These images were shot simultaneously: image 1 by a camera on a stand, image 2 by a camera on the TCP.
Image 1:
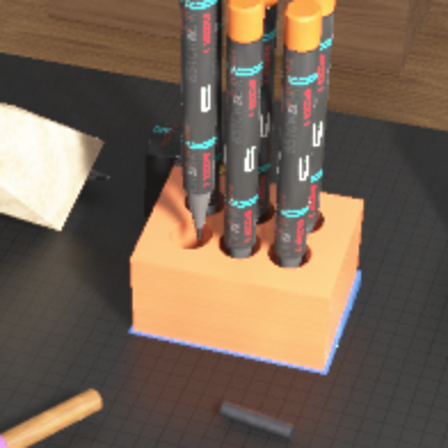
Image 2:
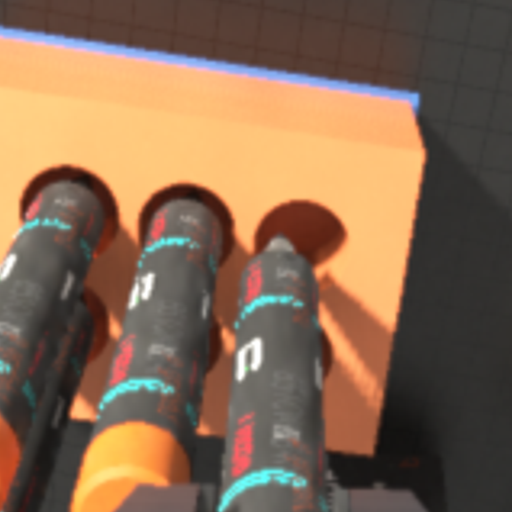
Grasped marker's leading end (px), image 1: [198, 238]
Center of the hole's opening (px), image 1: [190, 234]
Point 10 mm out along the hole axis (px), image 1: [190, 216]
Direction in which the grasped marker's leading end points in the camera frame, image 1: [0.07, 0.64, 0.76]
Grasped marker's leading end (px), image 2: [280, 236]
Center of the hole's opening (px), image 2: [301, 247]
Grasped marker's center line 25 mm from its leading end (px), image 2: [279, 279]
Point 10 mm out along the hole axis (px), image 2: [301, 264]
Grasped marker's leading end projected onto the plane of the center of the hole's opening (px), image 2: [280, 236]
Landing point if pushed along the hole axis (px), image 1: [198, 238]

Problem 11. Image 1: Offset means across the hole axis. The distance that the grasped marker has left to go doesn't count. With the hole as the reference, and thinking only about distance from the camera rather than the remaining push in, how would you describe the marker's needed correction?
Further from the camera

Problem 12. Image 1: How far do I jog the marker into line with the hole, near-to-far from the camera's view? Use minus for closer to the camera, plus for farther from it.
+2.7 mm

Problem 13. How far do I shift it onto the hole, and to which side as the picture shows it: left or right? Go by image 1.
3.4 mm to the left

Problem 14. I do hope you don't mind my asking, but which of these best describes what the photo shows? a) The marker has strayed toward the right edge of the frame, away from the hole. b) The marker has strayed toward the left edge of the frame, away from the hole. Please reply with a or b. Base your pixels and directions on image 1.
a

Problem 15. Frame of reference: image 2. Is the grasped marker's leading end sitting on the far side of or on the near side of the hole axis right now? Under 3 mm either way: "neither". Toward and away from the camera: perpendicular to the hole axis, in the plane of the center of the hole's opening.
neither
